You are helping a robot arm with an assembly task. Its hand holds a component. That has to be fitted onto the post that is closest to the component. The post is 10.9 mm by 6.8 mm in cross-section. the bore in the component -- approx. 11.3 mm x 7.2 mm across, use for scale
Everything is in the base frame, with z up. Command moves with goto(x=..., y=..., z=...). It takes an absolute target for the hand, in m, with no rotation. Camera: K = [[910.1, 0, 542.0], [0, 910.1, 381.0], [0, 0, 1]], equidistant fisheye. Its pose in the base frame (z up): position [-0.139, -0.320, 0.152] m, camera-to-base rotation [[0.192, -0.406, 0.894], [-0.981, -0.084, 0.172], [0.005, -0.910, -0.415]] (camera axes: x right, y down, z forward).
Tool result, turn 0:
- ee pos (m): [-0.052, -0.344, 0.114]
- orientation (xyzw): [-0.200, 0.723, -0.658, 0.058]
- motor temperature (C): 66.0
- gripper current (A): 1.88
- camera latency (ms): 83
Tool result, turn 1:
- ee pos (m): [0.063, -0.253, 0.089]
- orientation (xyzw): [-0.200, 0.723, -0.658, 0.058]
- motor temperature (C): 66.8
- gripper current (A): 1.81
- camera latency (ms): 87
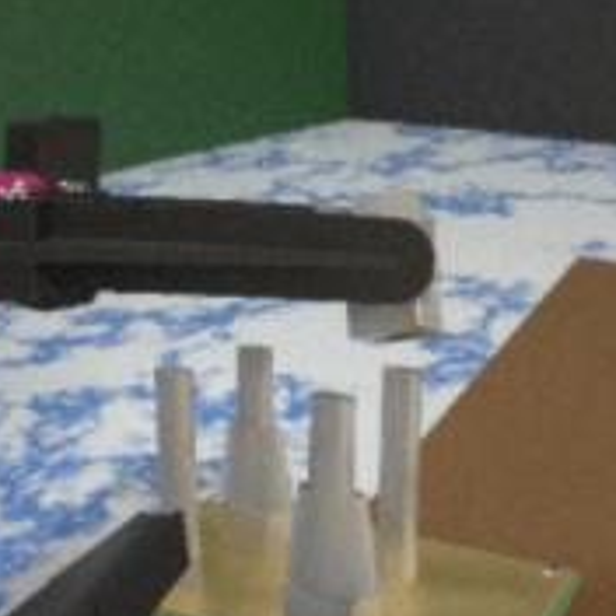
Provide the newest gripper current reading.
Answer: 1.81 A
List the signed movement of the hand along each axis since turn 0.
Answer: [0.115, 0.091, -0.025]
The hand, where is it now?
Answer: [0.063, -0.253, 0.089]
